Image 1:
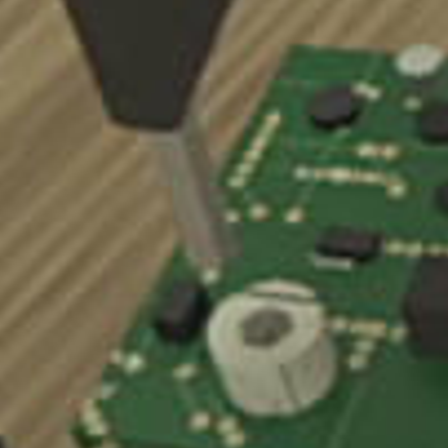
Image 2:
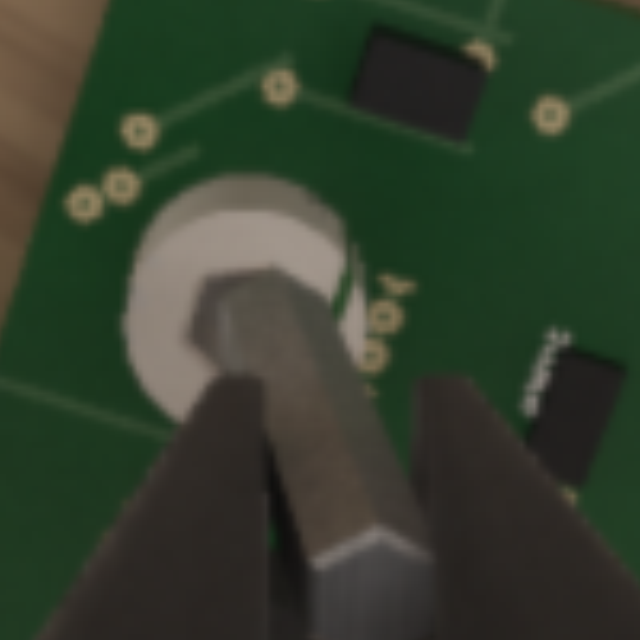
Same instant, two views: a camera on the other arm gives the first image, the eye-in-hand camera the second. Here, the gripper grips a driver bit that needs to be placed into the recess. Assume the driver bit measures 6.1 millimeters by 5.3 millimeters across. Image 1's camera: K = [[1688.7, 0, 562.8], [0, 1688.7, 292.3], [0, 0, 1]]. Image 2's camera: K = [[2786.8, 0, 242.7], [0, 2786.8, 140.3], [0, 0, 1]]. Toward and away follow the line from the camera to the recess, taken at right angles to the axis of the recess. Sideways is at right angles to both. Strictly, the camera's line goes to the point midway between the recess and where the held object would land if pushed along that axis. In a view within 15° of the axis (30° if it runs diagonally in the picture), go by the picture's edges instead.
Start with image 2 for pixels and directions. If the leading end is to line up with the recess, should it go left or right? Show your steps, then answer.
Leading end at (271, 321), recess at (246, 326)
Gap along the axis ≈ 10.5 mm
Pushed straight in, it lands at (272, 267)
Its miss has a component of 24.8 px right
Scale that way ≈ 18.01 px/mm
Offset = 24.8 / 18.01 = 1.4 mm
=> left
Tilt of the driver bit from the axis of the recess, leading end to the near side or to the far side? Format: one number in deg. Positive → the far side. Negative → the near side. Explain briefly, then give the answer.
Leading end at (271, 321)
30 mm back along its center line: (349, 532)
If it were straight, that would be at (271, 525)
The difference has a component of 6.5 px to the far side
At about 22.93 px/mm, that's 6.5 / 22.93 = 0.3 mm
Its rear end leans asin(0.3 / 30) = 1° that way, so its leading end points to the near side
=> -1
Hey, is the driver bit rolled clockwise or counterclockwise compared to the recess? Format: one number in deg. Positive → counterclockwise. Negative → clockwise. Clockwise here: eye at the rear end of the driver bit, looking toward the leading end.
16
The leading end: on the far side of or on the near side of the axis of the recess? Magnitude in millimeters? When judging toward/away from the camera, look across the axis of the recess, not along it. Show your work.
Image 2: leading end at (271, 321), recess at (246, 326)
Image 1: leading end at (212, 256), recess at (264, 324)
Let g be the gap along the axis, d the offset away from image 2's camera, and s the offset to the right in image 2
s ≈ 1.4 mm
In image 2 it looks -0.3 mm out along the axis: 0.28 g + 0.96 d - 0.02 s = -0.3
In image 1 it looks 9.2 mm out along the axis: 0.71 g - 0.23 d + 0.67 s = 9.2
Solving: g = 10.5 mm, d = -3.4 mm
=> near side, 3.4 mm
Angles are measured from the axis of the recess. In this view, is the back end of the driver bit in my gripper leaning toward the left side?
No
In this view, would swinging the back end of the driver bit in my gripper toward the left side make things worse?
No
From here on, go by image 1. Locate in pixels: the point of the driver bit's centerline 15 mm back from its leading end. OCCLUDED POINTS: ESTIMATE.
(178, 147)
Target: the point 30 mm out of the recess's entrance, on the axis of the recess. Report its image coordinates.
(193, 130)
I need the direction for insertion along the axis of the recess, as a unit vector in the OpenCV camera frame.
[0.12, 0.68, 0.73]
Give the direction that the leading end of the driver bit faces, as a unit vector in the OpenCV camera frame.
[0.11, 0.75, 0.65]
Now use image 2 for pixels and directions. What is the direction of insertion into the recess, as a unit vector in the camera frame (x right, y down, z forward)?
[0.01, -0.22, 0.98]
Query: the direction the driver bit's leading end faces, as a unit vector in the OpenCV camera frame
[-0.10, -0.23, 0.97]
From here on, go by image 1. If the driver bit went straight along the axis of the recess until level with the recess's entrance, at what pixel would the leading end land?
(236, 319)
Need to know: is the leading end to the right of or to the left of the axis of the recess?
left
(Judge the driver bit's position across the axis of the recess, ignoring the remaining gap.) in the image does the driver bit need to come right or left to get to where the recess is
right
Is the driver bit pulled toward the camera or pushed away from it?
pushed
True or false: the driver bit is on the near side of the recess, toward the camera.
False
